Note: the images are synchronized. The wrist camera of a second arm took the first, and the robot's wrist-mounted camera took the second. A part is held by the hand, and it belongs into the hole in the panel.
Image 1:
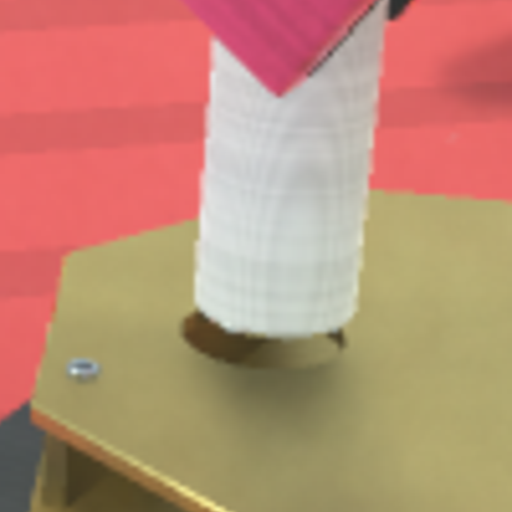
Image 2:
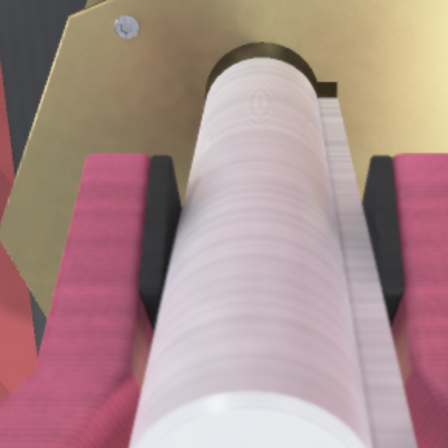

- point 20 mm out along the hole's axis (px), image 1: (277,177)
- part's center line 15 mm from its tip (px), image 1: (284,190)
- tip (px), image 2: (262,110)
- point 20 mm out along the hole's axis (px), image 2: (260,141)
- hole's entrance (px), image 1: (263,334)
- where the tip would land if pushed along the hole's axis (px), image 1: (271,336)
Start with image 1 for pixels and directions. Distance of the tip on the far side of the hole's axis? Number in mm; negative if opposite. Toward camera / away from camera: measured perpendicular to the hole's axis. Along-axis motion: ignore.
-0.4
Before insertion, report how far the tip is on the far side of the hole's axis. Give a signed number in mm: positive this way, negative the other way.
-0.4
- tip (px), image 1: (274,308)
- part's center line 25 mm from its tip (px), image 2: (260,172)
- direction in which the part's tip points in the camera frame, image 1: [-0.08, 0.87, 0.48]
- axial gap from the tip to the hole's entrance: 3.6 mm
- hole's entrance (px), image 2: (262,97)
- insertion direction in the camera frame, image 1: [-0.08, 0.87, 0.48]
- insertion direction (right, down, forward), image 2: [0.00, -0.36, 0.93]
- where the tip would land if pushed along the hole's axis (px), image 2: (262,103)
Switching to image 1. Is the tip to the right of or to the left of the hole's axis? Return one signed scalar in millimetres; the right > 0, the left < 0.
1.0
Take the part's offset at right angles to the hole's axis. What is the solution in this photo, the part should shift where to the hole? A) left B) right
A
